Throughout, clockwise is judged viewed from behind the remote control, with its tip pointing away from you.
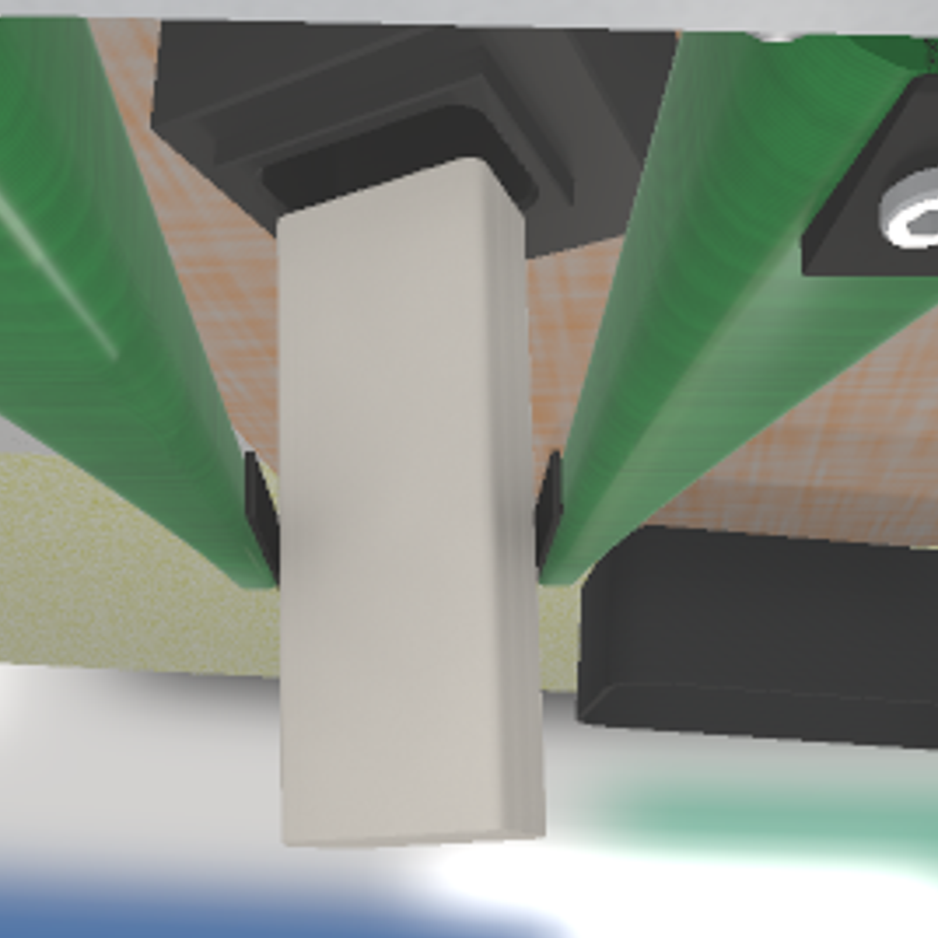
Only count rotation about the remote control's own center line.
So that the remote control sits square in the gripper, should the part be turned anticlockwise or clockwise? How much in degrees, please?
27 deg clockwise

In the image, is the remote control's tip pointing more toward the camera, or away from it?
away
